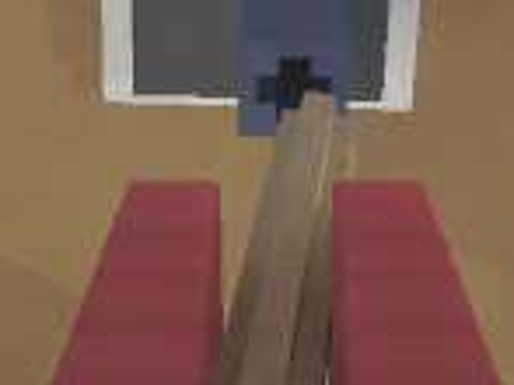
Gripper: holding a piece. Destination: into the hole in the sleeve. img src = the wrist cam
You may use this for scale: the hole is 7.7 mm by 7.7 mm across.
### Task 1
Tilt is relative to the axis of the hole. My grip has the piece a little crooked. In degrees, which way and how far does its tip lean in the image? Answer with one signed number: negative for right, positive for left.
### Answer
-9°
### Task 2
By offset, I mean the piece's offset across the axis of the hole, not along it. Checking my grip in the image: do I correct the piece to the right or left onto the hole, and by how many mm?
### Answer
Left, 2 mm
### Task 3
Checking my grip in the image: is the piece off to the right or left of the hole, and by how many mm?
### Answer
Right, 2 mm
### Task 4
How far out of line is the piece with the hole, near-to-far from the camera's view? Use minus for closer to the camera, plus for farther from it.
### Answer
+2 mm
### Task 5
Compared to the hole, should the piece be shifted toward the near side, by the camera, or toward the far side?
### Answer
Toward the near side, 2 mm.
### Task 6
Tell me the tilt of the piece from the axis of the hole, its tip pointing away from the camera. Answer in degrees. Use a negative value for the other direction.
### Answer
1
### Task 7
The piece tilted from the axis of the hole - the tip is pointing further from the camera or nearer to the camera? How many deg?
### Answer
further, 1°
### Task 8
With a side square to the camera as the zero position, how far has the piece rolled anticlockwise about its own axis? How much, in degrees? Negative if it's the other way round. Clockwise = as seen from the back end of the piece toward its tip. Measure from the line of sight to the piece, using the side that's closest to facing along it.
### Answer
8
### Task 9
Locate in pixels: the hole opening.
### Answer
(293,90)
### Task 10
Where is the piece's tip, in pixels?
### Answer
(319,123)
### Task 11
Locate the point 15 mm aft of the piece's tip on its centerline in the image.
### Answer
(298,232)
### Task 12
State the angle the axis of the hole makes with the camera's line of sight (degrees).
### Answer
35°
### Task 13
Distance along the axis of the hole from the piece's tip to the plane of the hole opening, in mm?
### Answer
3 mm
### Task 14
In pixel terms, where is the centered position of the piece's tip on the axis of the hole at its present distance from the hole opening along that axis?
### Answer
(294,108)
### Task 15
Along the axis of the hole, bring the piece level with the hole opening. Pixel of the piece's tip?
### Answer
(318,104)
